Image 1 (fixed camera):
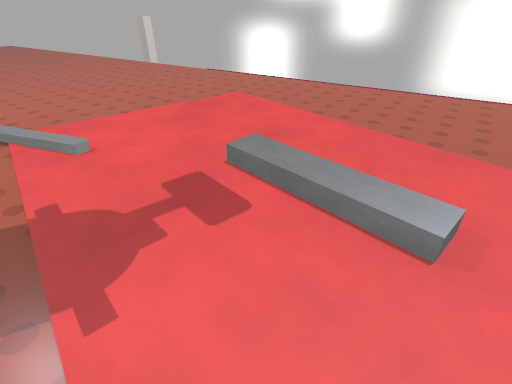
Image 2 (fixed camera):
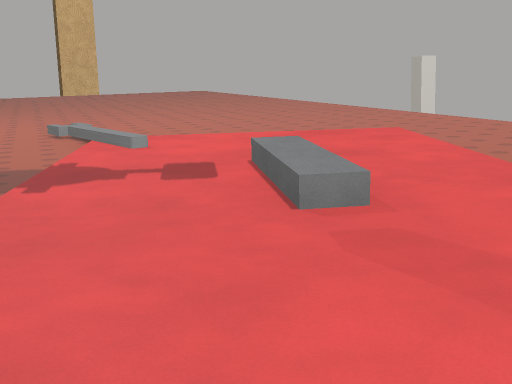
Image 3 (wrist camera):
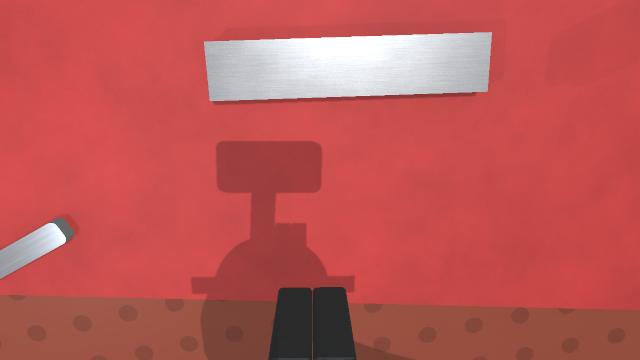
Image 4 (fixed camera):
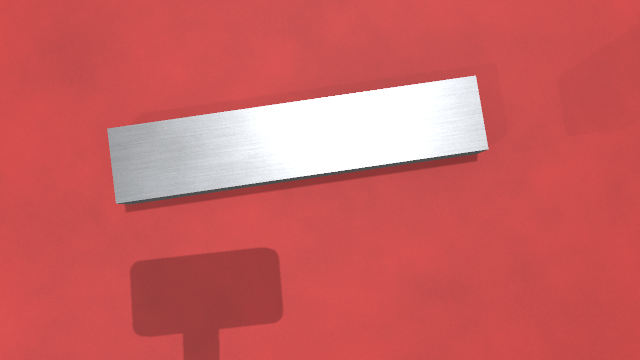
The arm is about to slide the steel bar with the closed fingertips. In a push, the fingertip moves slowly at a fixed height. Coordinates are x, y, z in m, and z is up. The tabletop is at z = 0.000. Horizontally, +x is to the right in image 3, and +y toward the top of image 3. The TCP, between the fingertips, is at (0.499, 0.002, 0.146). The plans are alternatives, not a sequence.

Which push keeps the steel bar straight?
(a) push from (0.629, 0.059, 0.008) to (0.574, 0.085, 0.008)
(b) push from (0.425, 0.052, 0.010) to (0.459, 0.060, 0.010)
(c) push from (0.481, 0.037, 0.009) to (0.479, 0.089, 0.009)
(b)

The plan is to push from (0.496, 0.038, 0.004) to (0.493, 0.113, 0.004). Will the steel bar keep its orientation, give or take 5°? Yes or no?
No

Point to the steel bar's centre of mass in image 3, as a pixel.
(347, 67)

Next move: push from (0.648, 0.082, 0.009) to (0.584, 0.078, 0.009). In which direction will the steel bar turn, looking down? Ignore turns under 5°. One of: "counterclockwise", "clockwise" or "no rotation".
no rotation

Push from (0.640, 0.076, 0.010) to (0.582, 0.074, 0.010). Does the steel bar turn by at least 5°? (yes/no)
no

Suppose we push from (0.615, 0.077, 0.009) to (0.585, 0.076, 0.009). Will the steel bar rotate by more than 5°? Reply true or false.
false

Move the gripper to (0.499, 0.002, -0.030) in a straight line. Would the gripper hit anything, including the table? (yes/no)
yes

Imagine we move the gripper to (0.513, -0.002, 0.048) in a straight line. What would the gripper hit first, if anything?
Nothing

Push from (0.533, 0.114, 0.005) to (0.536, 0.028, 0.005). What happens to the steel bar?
It slides, and turns clockwise by about 45° (seen from above).

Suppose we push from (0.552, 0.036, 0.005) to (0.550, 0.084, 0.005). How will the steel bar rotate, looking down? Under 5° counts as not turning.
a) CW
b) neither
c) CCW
c

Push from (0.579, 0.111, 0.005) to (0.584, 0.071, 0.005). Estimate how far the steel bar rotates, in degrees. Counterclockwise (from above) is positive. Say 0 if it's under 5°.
-18

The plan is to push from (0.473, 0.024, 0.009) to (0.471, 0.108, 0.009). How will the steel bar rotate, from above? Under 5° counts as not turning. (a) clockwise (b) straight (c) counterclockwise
a

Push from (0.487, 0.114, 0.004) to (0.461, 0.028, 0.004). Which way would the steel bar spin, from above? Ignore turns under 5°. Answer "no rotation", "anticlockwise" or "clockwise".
anticlockwise

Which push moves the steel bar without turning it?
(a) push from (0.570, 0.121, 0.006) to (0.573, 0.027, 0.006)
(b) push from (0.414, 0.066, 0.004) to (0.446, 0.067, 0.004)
(b)
